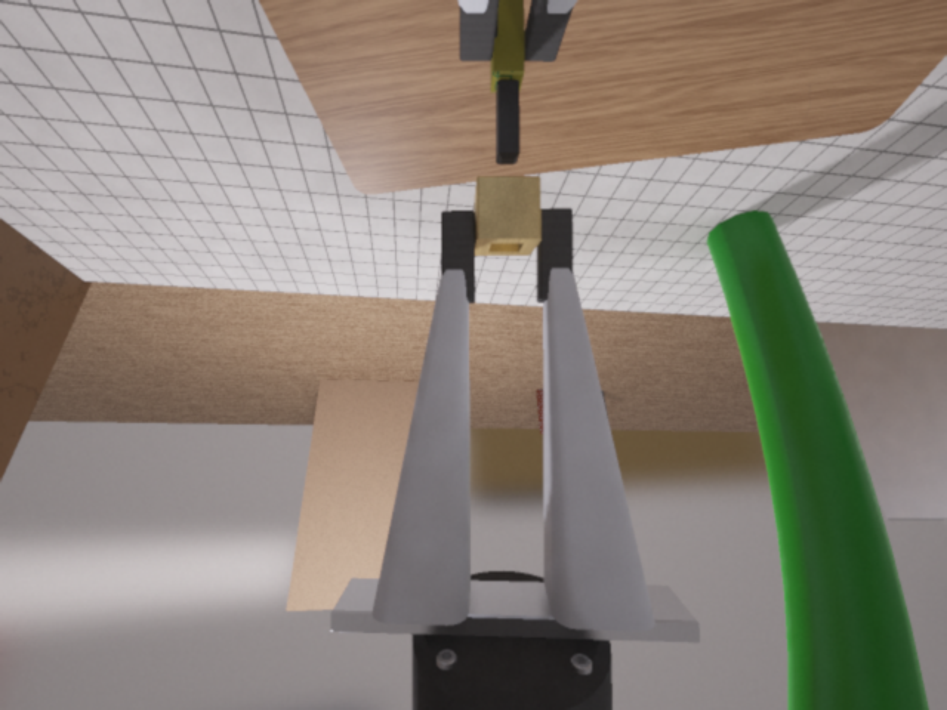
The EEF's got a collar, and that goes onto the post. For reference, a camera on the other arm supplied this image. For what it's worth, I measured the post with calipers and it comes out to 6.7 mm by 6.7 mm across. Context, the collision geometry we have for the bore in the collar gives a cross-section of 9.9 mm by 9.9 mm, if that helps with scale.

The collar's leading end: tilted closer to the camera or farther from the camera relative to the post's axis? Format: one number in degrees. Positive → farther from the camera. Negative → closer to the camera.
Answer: 0
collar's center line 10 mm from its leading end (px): (505, 221)
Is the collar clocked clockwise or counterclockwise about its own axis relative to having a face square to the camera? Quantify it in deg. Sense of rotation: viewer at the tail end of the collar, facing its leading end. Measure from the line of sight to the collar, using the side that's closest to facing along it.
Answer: 7° clockwise
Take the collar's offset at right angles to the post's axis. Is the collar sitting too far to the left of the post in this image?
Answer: Yes
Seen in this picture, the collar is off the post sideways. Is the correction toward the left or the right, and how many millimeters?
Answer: Toward the right, 1 mm
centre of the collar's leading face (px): (505, 189)
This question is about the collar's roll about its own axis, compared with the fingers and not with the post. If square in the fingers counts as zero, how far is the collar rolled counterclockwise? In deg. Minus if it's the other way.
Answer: -4
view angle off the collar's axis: 67°
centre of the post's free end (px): (507, 162)
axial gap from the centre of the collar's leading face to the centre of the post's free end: 8 mm
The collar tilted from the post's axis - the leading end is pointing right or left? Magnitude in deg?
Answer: 0°
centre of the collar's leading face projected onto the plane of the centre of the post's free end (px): (504, 163)
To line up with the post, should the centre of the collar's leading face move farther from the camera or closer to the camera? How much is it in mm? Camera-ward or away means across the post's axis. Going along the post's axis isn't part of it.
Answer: 1 mm closer
